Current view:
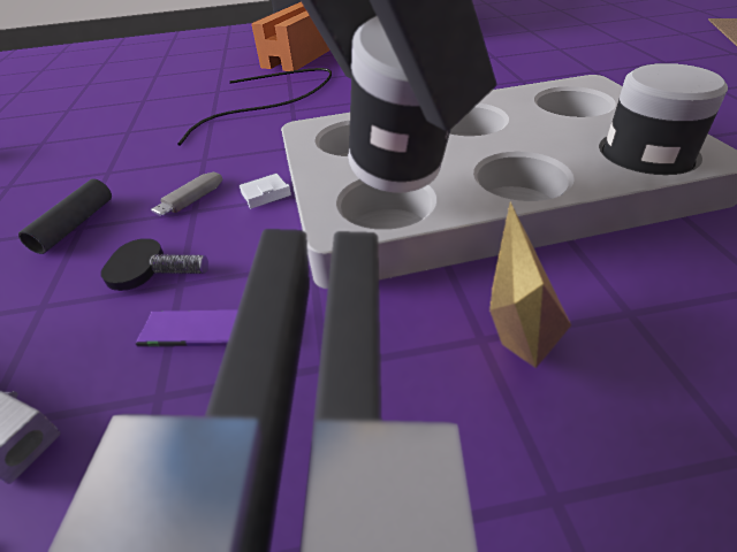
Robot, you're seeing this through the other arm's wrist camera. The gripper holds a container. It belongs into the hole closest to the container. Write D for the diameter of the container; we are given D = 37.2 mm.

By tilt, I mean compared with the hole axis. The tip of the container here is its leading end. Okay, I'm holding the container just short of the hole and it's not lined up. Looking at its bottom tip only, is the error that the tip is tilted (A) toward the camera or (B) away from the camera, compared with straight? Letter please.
B
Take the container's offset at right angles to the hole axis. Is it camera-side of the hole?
No.
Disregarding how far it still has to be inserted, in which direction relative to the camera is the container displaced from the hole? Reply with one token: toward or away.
away
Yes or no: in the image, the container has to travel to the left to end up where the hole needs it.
Yes
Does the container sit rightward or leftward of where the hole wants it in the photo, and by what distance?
Rightward, 4 mm
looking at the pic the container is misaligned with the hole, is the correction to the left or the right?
to the left
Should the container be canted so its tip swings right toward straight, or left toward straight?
Right
